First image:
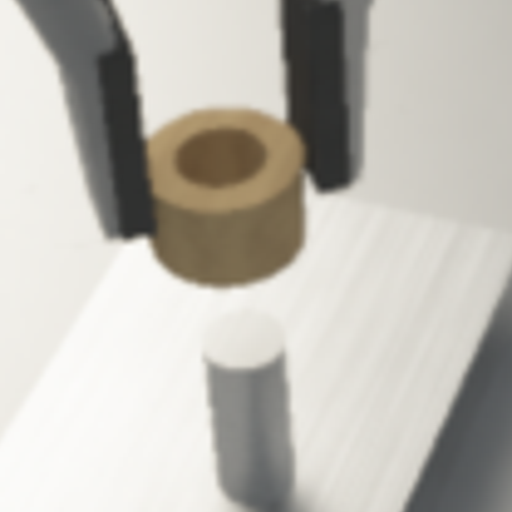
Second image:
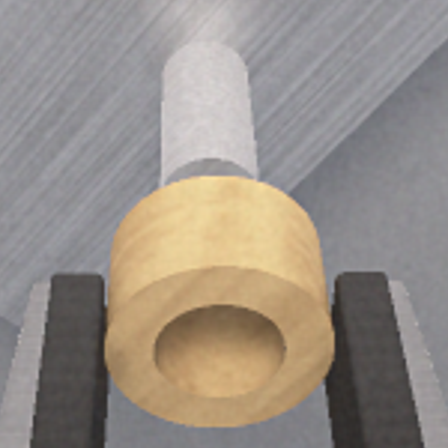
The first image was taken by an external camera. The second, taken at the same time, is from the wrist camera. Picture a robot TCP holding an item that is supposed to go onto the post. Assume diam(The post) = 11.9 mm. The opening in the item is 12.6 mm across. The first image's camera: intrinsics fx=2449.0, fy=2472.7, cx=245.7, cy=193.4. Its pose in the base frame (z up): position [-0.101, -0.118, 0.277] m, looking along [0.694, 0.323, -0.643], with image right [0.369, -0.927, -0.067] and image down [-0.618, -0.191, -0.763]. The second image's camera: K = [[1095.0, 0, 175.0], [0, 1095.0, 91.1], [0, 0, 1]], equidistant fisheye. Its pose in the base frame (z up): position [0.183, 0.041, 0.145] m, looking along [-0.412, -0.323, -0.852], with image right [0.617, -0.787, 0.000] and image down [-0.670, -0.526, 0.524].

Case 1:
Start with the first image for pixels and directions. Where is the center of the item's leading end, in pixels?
(228,236)

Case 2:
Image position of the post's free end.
(243,338)

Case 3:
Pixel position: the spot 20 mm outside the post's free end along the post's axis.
(233,229)

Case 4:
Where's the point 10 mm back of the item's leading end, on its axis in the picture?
(222,180)

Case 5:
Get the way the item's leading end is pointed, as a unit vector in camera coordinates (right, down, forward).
[0.07, 0.76, 0.64]

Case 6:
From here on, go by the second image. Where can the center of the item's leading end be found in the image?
(215,258)

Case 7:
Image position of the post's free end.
(210,199)

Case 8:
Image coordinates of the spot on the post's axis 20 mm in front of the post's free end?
(215,315)

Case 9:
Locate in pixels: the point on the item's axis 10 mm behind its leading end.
(218,324)

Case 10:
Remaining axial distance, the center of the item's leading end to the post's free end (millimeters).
15.4 mm

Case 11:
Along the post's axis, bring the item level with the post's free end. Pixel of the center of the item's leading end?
(211,172)

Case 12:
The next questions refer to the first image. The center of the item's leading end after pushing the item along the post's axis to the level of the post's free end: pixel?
(235,320)

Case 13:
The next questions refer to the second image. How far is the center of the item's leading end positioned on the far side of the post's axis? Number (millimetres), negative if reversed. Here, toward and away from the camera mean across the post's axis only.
-3.9

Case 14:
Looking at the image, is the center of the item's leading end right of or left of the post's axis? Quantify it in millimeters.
0.3 mm right

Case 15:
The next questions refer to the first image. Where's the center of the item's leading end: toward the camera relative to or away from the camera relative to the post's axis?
Away

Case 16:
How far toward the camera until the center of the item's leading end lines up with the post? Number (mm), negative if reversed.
3.9
